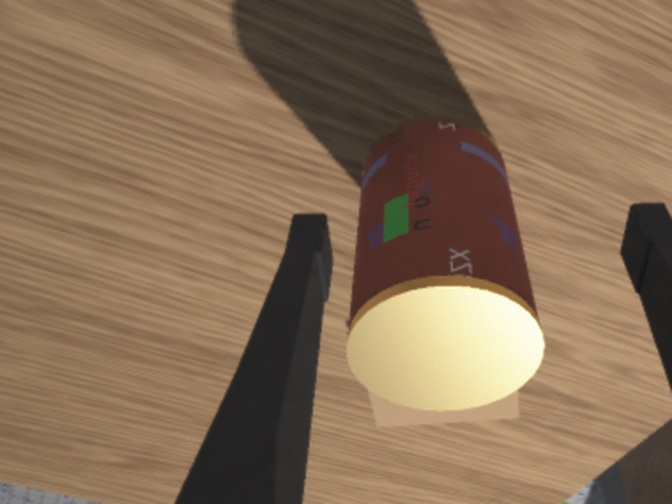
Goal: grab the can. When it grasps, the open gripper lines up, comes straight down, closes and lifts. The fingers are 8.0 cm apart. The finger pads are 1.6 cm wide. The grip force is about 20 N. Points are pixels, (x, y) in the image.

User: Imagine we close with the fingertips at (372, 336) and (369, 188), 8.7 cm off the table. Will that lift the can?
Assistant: No
